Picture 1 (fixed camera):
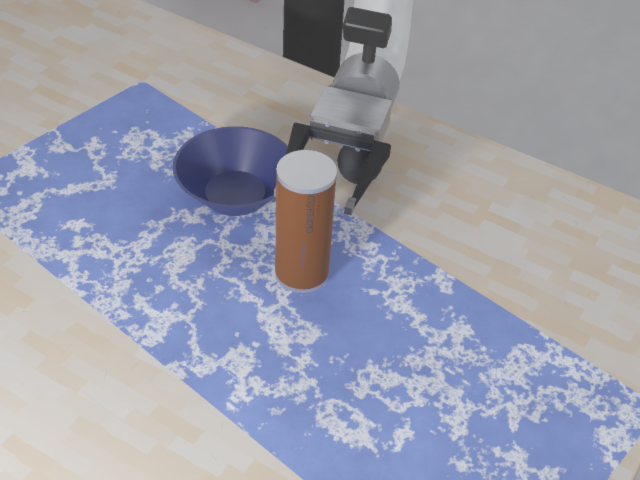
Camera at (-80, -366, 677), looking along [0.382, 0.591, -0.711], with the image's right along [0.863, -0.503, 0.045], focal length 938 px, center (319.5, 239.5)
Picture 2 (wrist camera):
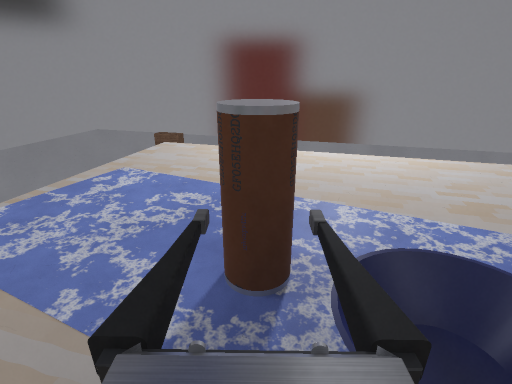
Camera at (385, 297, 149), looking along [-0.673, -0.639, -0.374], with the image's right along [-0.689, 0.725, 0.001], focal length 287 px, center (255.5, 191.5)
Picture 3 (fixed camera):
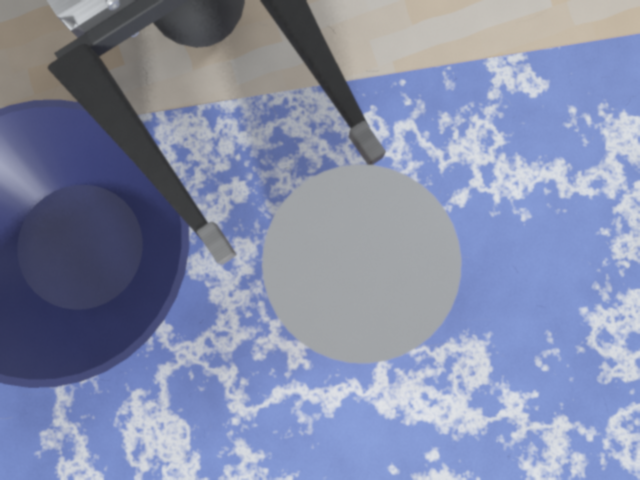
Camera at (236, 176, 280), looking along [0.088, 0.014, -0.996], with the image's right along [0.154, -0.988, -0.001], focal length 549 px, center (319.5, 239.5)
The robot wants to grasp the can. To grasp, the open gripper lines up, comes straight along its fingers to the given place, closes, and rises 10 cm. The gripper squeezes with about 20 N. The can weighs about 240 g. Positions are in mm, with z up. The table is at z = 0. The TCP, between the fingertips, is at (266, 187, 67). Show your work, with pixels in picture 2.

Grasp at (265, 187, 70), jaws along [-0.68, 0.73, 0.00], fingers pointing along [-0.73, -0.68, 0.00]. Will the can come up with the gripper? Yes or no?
Open fingertips: (210, 211) and (310, 212)
Their height above the table: 70 mm
Way in: clear.
Between the pads: nothing. They close 2 mm short of it.
Answer: No
